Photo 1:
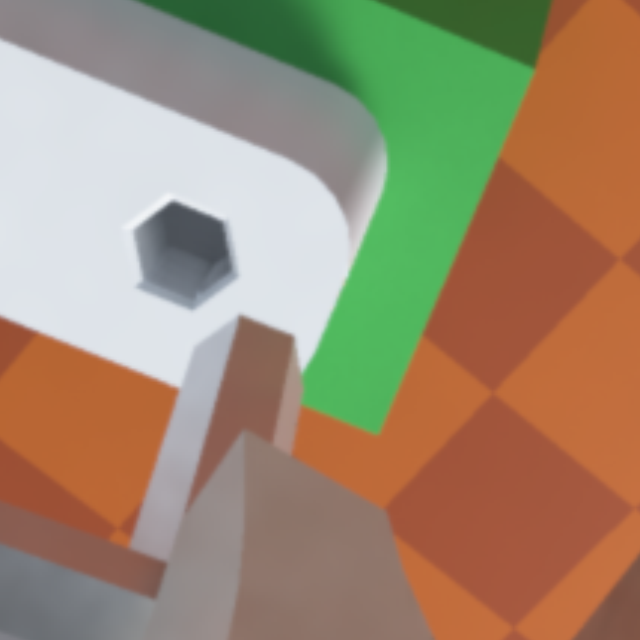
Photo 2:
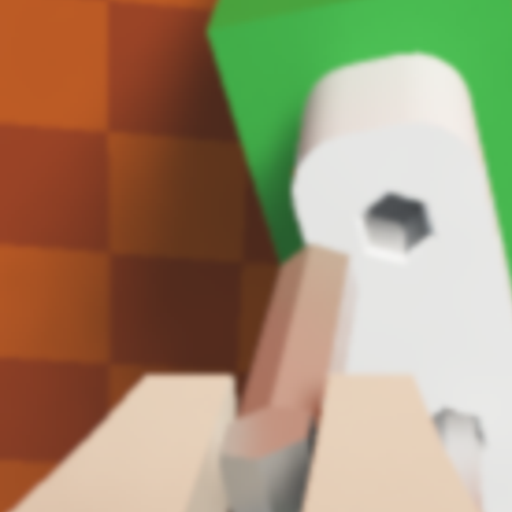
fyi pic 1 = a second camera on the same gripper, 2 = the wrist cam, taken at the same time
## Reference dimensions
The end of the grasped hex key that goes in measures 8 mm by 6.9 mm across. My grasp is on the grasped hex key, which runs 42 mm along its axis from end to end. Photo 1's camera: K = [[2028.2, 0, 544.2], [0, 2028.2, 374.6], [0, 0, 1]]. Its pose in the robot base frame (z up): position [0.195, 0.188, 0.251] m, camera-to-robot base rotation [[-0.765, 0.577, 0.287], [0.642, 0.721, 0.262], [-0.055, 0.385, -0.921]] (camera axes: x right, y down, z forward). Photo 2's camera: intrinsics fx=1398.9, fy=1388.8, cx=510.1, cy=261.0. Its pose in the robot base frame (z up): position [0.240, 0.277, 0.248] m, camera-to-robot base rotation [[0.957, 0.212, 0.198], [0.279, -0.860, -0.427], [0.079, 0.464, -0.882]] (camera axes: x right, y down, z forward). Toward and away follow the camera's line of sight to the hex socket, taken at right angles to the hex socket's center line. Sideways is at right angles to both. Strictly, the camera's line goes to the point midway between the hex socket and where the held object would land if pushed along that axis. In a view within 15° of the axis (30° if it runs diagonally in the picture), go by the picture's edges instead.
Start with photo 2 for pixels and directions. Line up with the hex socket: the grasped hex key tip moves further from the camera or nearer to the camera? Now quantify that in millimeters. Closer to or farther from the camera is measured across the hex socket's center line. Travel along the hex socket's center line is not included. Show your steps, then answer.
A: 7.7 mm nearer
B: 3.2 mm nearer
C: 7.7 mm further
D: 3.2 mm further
Photo 2: tip at (320, 276), hex socket at (396, 227)
Photo 1: tip at (249, 365), hex socket at (180, 252)
Let g be the gap along the axis, d the offset away from photo 2's camera, and s the offset to the right in photo 2
s ≈ -8.0 mm
In photo 2 it looks 4.8 mm out along the axis: 0.44 g + 0.9 d + 0.05 s = 4.8
In photo 1 it looks 8.1 mm across the axis (right is positive): -1.0 d - 0.05 s = 8.1
Solving: g = 27.6 mm, d = -7.7 mm
=> C
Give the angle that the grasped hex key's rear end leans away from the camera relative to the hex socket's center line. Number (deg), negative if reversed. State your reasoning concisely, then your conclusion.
If it were straight, the grasped hex key would be seen about 28° from end-on
It's seen about 24° from end-on
Its rear end leans 28 - 24 = 4° nearer to the camera, so its tip points further from the camera
=> -4
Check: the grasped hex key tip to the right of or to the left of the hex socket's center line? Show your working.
Tip at (320, 276), hex socket at (396, 227)
Gap along the axis ≈ 27.2 mm
Pushed straight in, it lands at (330, 167)
Its miss has a component of 67.7 px to the left
Scale that way ≈ 8.48 px/mm
Offset = 67.7 / 8.48 = 8.0 mm
=> left
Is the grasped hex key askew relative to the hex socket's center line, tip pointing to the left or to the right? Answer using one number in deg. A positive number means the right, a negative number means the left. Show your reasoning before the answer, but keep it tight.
Tip at (320, 276)
30 mm back along its center line: (287, 425)
If it were straight, that would be at (305, 450)
The difference has a component of 18.6 px to the left
At about 12.54 px/mm, that's 18.6 / 12.54 = 1.5 mm
Its rear end leans asin(1.5 / 30) = 3° that way, so its tip points to the right
=> +3
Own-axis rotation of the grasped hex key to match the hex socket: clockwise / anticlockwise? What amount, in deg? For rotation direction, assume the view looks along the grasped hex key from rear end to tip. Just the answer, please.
2° anticlockwise
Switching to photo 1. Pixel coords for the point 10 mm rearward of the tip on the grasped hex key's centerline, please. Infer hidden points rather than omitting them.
(234, 425)
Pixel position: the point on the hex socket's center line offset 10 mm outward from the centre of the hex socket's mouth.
(152, 295)
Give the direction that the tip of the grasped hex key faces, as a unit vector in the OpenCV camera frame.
[-0.04, -0.39, 0.92]
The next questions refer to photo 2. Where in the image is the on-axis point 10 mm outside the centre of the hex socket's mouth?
(396, 266)
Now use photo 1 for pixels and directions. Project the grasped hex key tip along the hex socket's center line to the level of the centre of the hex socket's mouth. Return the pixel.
(313, 237)
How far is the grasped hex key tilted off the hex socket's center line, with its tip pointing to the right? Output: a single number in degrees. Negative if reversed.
-5
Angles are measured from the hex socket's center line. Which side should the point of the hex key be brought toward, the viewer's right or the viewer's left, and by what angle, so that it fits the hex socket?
The viewer's right, 5°
